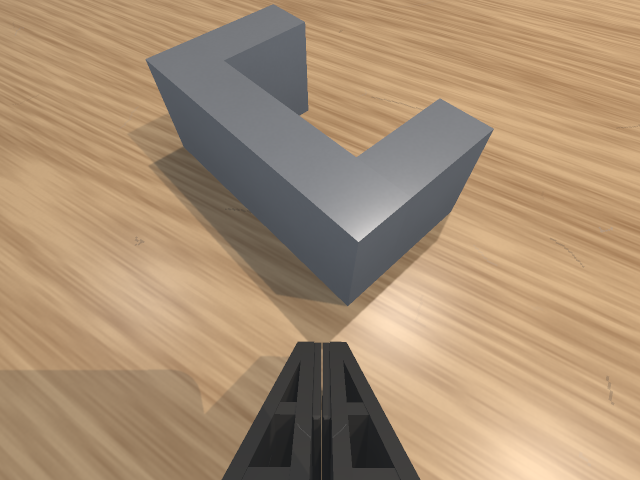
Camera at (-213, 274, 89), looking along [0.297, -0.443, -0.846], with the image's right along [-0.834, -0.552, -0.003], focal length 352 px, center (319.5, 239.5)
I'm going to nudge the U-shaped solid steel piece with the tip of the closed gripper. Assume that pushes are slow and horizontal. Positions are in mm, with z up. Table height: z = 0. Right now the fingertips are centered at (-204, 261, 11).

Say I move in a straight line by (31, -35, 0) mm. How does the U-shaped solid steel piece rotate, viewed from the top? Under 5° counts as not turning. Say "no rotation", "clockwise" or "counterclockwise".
counterclockwise
